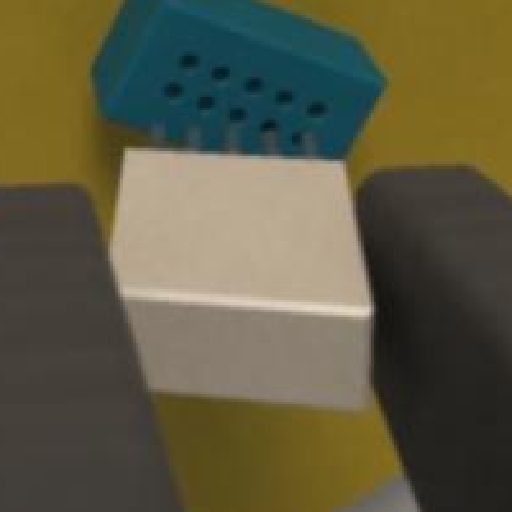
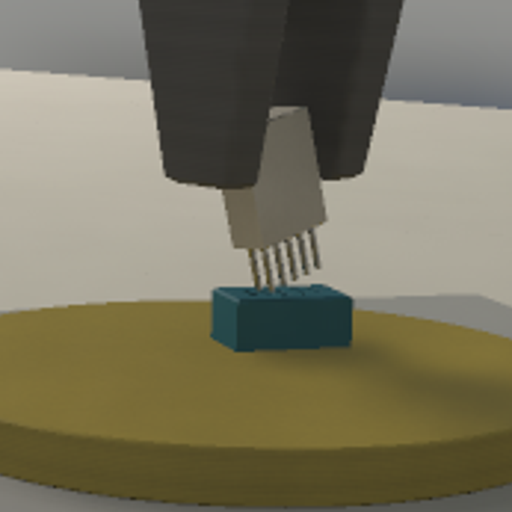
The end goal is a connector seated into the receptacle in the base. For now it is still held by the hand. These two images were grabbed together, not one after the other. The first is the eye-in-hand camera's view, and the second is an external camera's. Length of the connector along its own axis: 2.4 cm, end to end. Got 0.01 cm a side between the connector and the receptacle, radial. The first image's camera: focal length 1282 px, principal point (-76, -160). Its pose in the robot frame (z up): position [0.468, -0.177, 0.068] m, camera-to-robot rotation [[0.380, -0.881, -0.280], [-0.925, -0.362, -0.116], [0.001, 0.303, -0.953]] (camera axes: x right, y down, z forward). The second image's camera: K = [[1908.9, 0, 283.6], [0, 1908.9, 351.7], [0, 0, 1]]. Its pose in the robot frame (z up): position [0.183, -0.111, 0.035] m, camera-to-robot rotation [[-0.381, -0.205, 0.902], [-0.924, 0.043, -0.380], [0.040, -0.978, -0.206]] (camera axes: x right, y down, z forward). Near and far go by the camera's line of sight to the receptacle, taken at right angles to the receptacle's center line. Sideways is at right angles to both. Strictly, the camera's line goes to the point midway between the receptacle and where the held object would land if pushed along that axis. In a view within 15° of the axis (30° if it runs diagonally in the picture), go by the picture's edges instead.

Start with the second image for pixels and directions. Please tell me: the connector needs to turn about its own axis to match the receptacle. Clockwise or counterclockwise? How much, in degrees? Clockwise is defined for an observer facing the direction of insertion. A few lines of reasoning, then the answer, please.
Across its leading end, its midline runs from (279, 278) to (297, 279)
Matched to the receptacle, that would run from (284, 277) to (293, 281)
So it's rolled about 25° counterclockwise
Final answer: Clockwise, 25°

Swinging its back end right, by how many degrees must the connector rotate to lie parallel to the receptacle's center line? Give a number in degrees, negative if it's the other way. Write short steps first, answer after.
Leading end at (288, 279)
10 mm back along its center line: (276, 212)
If it were straight, that would be at (291, 209)
The difference has a component of 15.0 px left
At about 7.04 px/mm, that's 15.0 / 7.04 = 2.1 mm
Its back end leans asin(2.1 / 10) = 12° that way, so its leading end points right
Final answer: +12

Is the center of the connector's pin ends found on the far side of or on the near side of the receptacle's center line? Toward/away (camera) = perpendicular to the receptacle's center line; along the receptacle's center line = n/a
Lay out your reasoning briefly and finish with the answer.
The second image: leading end at (288, 279), receptacle at (282, 291)
The first image: leading end at (231, 151), receptacle at (245, 102)
Let g be the gap along the axis, d the offset away from the second image's camera, and s the offset to the right in the second image
s ≈ 0.8 mm
In the second image it looks 1.8 mm out along the axis: 0.98 g + 0.17 d = 1.8
In the first image it looks -2.4 mm across the axis (right is positive): 0.95 d + 0.31 s = -2.4
Solving: g = 2.3 mm, d = -2.8 mm
Final answer: Near side

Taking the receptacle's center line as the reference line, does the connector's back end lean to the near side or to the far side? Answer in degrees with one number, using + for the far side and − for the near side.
-6
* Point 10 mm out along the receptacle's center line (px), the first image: (283, 180)
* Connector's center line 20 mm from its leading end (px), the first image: (234, 312)
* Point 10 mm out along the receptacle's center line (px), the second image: (285, 223)
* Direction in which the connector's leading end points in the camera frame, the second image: [0.18, 0.94, 0.30]
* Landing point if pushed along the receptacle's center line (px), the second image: (288, 295)
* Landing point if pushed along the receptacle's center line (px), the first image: (223, 133)
